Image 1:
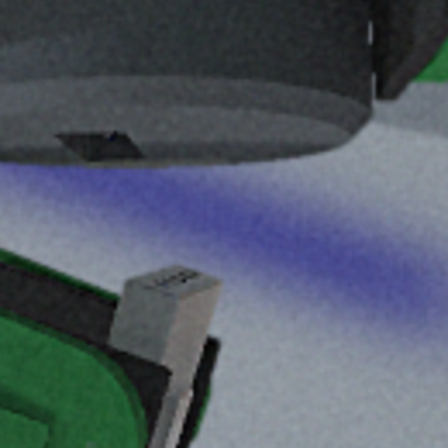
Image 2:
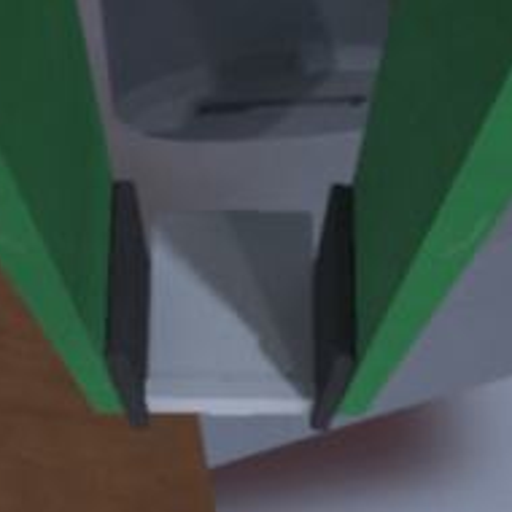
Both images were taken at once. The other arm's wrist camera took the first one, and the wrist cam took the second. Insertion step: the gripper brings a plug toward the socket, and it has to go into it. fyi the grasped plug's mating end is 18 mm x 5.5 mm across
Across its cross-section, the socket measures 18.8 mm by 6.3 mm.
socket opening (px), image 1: (103, 147)
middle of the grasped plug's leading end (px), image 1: (178, 278)
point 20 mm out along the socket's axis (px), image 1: (104, 363)
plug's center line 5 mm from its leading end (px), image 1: (163, 327)
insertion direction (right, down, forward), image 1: [-0.01, -1.00, -0.06]
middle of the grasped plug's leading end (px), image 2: (232, 219)
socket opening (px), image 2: (281, 104)
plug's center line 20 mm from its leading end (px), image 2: (230, 384)
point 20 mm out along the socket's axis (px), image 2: (302, 279)
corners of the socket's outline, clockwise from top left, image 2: (200, 104), (372, 95), (355, 106), (192, 116)
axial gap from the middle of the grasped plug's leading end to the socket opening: 0.012 m
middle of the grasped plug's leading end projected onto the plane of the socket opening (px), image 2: (220, 119)
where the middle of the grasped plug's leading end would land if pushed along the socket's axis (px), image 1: (177, 154)
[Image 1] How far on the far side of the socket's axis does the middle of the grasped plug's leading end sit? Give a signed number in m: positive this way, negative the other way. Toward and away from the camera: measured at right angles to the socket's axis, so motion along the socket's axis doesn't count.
0.005
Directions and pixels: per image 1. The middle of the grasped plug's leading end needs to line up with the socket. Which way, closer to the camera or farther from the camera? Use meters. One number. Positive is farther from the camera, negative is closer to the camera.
-0.005
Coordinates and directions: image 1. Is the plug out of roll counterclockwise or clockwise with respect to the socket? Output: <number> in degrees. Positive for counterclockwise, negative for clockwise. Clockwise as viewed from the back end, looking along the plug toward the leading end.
9
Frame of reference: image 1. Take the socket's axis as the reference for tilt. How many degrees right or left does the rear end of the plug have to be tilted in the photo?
17° right.
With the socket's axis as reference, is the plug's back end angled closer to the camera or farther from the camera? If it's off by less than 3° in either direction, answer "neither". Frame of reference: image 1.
farther
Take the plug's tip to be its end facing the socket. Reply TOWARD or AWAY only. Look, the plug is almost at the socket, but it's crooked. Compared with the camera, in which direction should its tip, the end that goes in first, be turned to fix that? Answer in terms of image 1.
AWAY
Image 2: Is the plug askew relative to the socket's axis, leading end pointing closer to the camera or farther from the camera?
farther
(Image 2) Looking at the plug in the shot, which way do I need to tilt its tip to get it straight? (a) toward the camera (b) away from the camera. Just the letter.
a
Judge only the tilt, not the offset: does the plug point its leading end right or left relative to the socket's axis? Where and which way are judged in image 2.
right
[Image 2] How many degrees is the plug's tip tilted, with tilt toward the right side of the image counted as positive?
6°
